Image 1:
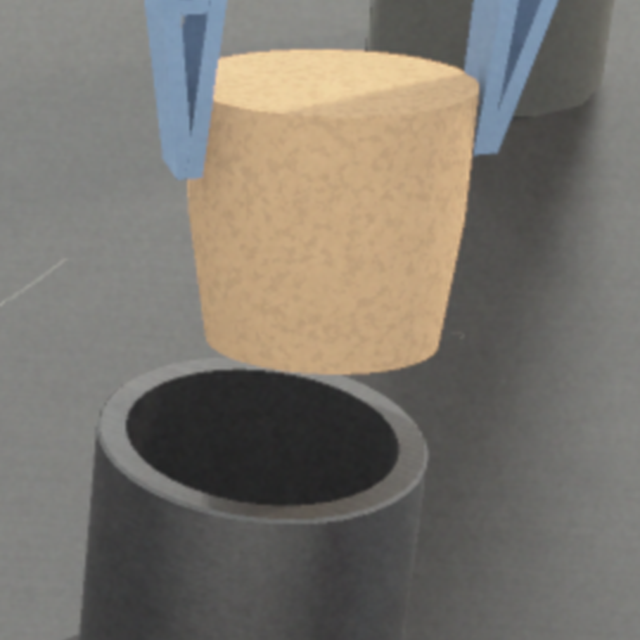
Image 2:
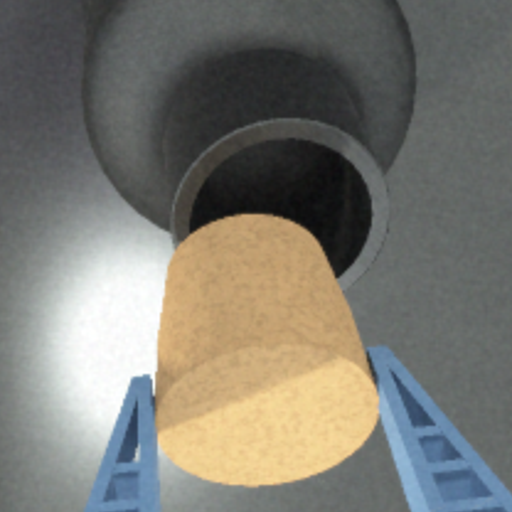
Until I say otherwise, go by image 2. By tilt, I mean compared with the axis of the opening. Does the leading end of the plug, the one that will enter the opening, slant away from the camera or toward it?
toward
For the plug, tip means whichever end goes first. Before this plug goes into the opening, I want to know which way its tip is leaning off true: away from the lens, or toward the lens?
Toward the lens
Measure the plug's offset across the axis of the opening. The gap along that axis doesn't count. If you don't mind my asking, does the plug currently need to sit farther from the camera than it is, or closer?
closer
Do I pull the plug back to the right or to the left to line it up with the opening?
right
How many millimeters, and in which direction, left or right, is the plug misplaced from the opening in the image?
7.8 mm, left
